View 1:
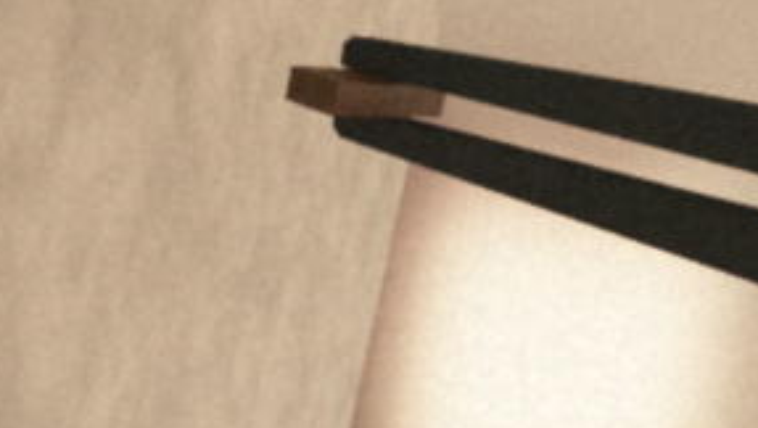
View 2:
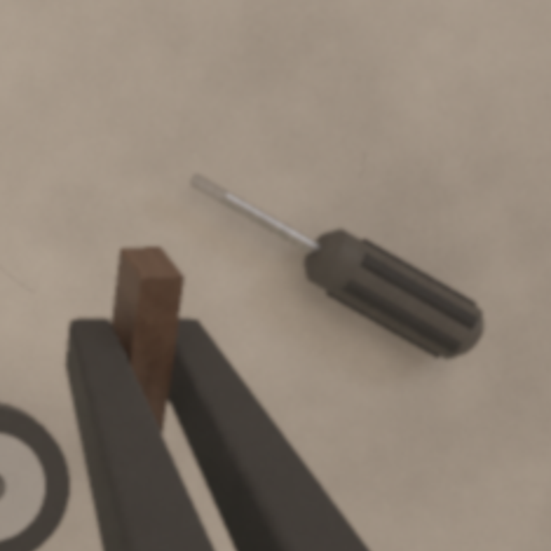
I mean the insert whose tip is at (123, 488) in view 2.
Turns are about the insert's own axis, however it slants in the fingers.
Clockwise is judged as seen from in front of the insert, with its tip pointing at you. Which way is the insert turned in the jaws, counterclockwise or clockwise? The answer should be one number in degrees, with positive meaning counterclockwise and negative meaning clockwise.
-5
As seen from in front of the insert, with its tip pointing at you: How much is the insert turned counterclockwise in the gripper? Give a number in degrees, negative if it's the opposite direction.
-5
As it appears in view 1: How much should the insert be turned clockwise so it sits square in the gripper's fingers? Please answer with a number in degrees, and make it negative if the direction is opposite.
-5
